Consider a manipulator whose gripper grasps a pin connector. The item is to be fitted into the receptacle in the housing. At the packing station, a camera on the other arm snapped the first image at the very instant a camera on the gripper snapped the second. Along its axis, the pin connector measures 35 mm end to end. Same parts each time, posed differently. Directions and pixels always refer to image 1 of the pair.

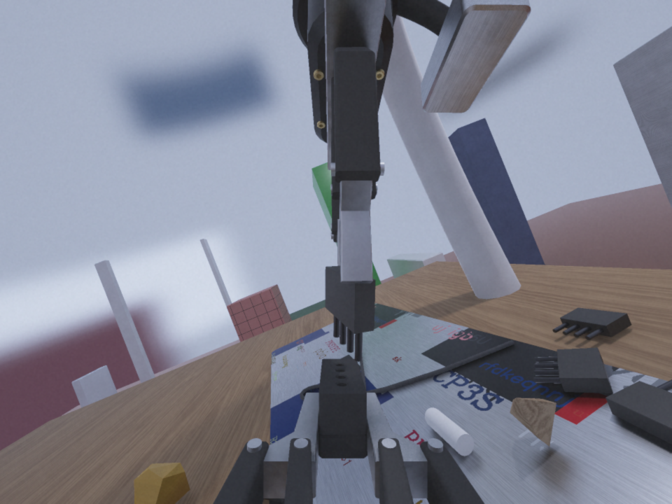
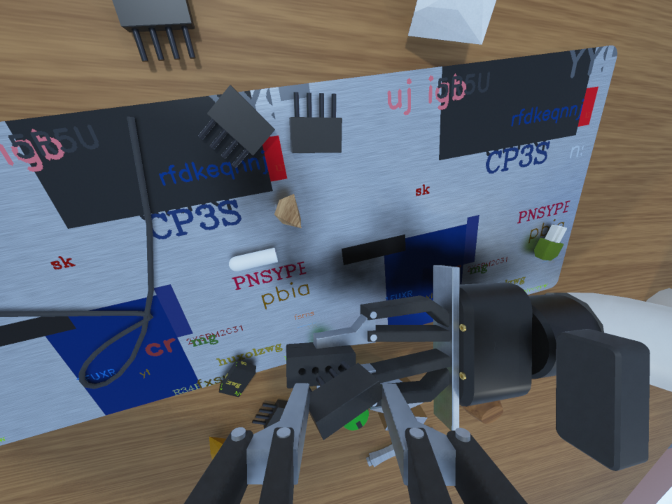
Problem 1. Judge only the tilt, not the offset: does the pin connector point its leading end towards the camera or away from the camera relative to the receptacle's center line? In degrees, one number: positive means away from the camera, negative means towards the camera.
12
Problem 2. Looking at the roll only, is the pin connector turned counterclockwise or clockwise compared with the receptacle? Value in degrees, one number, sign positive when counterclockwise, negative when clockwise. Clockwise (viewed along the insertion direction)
21
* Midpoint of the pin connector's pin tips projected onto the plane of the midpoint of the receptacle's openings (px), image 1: (346, 373)
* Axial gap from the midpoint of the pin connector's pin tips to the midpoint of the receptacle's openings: 11.6 mm

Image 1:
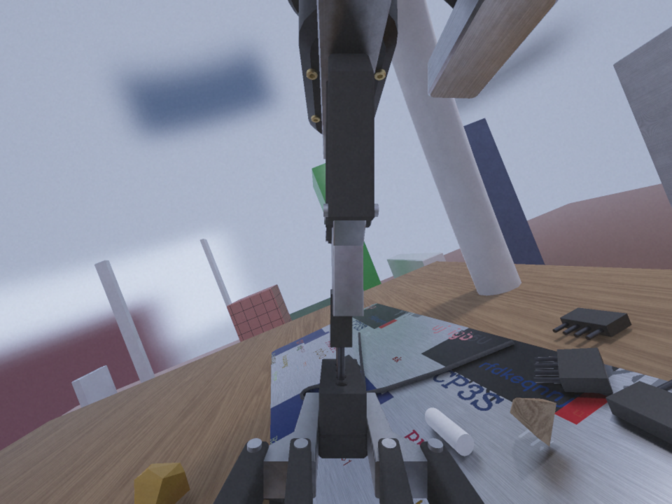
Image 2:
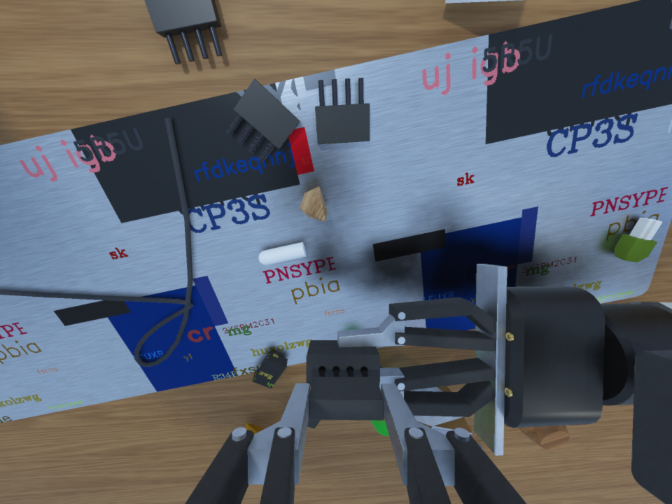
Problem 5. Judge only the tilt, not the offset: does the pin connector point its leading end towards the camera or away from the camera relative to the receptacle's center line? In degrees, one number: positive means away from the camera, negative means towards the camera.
0
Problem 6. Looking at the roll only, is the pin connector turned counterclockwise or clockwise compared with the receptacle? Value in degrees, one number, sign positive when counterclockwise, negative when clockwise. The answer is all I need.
0
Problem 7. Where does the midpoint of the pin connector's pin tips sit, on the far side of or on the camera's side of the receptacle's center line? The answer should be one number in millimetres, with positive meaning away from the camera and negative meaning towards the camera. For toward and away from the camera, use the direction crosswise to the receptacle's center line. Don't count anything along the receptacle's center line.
-0.1
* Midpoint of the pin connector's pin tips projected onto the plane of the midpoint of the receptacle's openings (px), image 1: (339, 373)
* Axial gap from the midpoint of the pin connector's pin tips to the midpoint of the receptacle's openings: 2.0 mm

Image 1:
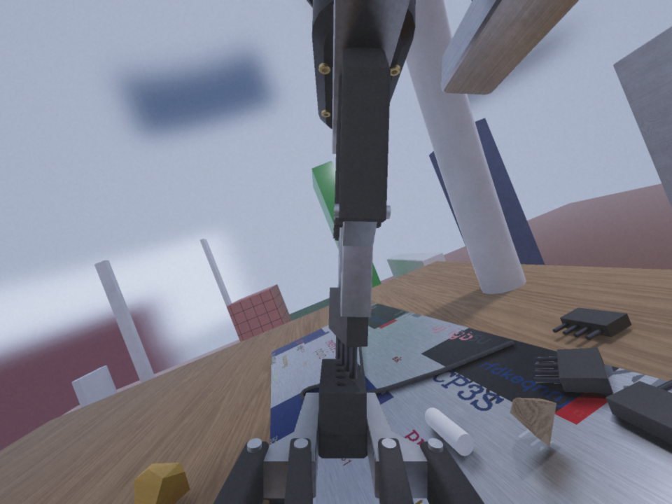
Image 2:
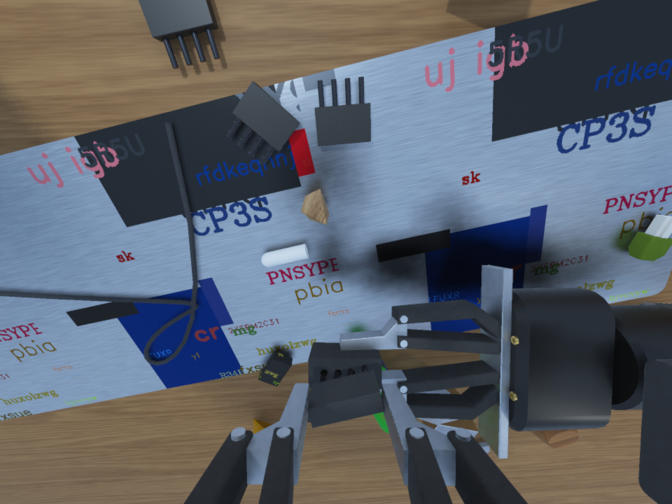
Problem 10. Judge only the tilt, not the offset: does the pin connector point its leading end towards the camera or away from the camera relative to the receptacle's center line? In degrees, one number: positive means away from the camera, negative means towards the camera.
2
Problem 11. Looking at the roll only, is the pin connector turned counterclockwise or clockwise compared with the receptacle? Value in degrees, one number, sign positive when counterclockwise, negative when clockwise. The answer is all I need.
13
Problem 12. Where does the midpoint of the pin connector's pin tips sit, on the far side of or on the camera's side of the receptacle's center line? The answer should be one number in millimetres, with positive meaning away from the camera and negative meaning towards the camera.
0.7
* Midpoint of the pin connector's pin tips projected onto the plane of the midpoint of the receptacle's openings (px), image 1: (345, 372)
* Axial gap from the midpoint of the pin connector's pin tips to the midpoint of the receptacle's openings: 2.6 mm

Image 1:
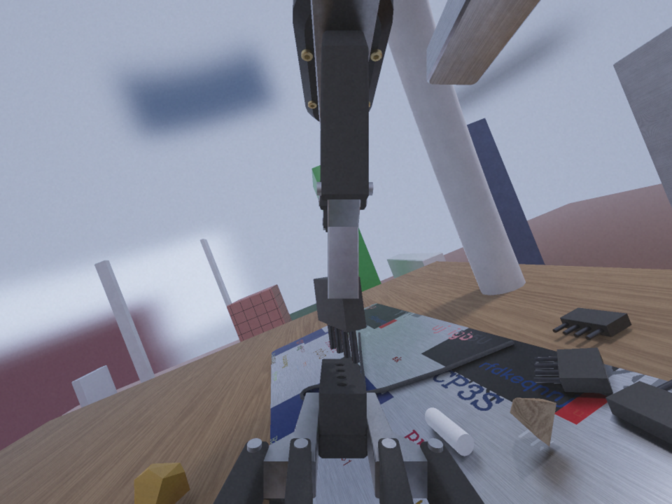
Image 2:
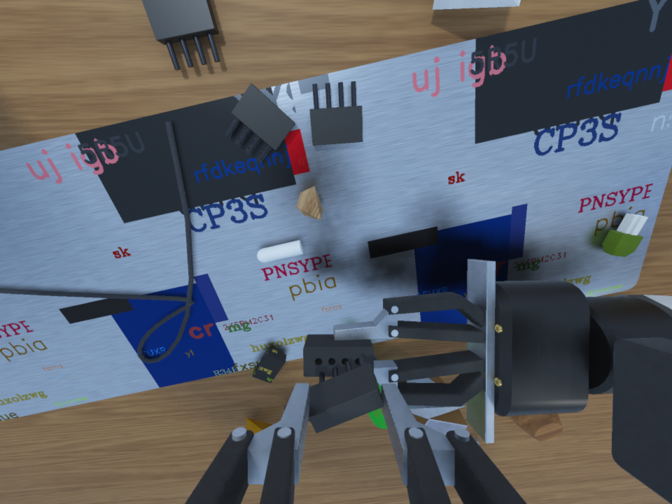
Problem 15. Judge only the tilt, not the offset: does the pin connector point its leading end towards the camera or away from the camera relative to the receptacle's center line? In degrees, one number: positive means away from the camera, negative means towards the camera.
3
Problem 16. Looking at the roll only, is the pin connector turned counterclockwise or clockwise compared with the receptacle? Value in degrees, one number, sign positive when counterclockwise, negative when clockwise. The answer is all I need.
23
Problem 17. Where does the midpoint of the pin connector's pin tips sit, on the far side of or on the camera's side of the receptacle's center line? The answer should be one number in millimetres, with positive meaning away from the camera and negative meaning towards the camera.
-1.5
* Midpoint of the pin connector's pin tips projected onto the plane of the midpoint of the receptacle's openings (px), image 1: (343, 374)
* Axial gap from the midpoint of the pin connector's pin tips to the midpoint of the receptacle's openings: 8.7 mm

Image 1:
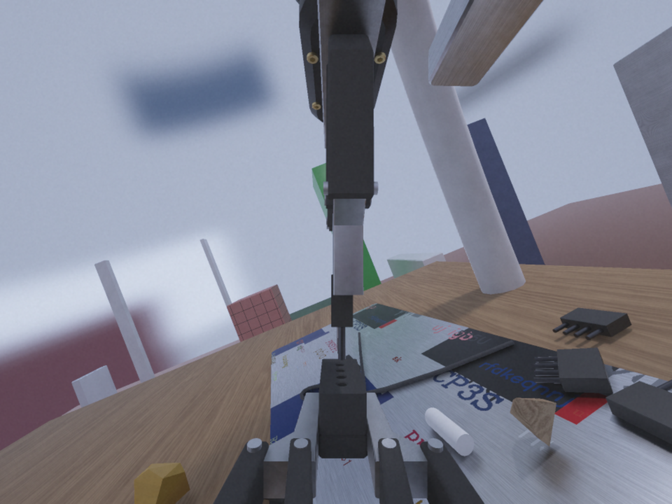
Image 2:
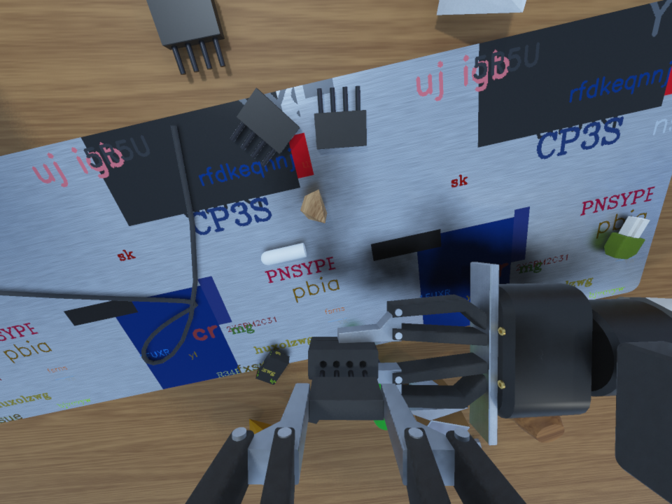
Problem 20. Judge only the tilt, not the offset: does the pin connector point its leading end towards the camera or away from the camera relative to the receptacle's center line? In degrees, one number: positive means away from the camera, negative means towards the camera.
0
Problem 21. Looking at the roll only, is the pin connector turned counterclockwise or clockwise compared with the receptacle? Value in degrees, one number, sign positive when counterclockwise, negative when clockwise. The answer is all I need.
0
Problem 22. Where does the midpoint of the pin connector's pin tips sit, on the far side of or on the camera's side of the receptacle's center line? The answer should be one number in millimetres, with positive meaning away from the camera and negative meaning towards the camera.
0.0
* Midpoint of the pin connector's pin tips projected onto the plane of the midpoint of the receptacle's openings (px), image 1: (340, 373)
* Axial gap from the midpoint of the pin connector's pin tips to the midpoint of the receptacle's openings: 9.9 mm
